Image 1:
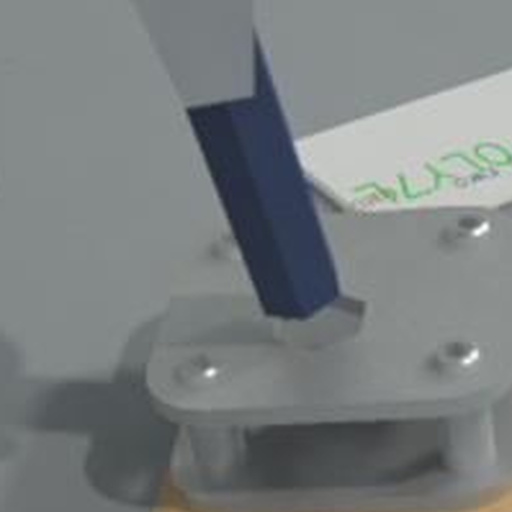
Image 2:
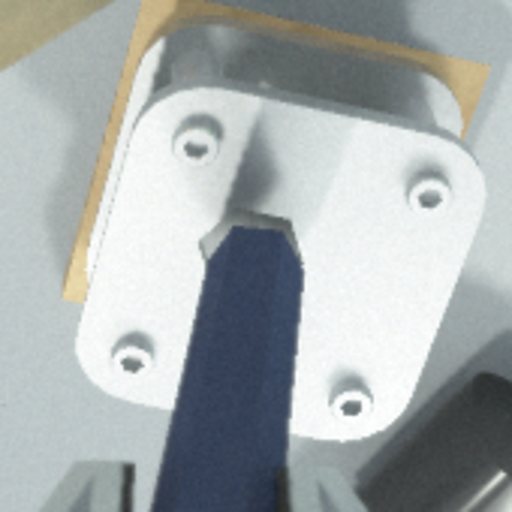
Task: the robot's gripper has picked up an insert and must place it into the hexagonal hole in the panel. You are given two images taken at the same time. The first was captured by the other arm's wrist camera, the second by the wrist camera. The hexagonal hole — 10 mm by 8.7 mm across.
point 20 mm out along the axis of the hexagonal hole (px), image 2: (260, 420)
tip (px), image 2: (255, 266)

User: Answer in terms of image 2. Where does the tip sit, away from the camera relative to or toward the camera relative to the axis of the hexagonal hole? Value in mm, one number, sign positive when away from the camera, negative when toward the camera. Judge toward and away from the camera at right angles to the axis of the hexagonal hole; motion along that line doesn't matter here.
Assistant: -1.2
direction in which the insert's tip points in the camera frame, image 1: [0.24, 0.68, 0.69]

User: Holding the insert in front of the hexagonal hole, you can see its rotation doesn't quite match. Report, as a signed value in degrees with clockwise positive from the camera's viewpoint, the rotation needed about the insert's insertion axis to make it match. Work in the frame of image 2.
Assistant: +12 degrees

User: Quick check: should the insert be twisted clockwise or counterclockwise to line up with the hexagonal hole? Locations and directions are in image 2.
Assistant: clockwise

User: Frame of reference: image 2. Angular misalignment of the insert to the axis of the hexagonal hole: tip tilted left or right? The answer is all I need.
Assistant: right
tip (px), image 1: (300, 290)
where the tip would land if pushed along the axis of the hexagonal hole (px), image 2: (254, 241)
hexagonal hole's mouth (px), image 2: (250, 252)
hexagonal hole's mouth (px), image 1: (318, 319)
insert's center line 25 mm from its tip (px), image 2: (224, 460)
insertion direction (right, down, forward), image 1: [0.14, 0.79, 0.59]
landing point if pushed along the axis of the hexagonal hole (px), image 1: (306, 320)
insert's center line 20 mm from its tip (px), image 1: (241, 126)
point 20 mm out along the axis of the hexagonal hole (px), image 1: (285, 138)

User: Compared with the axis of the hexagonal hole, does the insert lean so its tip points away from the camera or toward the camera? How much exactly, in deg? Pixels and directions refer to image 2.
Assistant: away, 7 deg

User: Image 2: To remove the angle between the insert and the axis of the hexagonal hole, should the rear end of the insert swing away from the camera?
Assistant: yes
